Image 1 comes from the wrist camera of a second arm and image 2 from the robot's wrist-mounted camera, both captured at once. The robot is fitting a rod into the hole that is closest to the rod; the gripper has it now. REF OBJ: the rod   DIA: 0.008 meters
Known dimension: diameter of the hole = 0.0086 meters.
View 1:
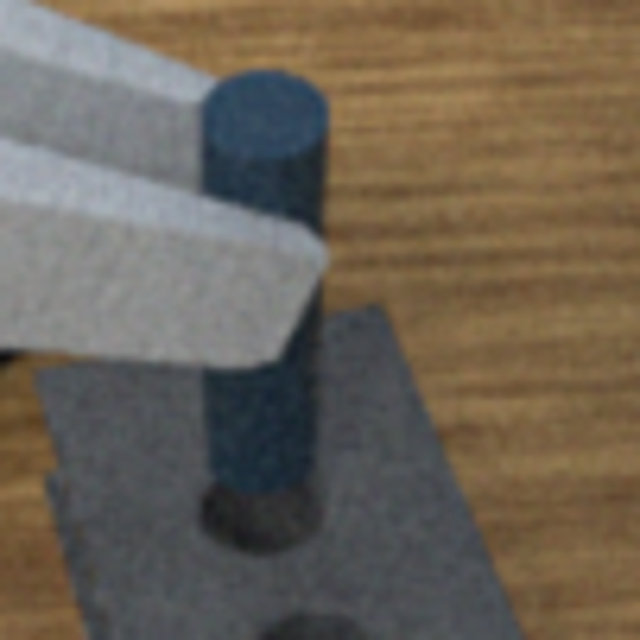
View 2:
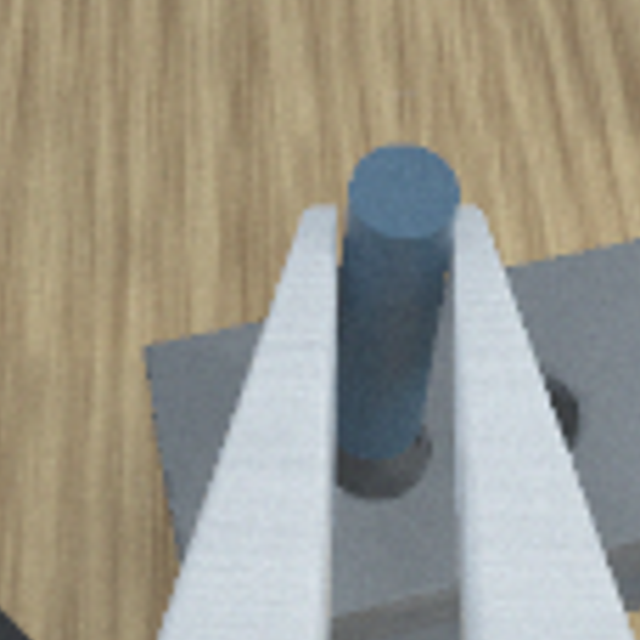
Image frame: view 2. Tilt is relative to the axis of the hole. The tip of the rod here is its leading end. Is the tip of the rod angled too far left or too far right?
Too far left
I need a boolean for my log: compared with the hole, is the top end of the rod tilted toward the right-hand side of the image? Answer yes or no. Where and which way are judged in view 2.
yes
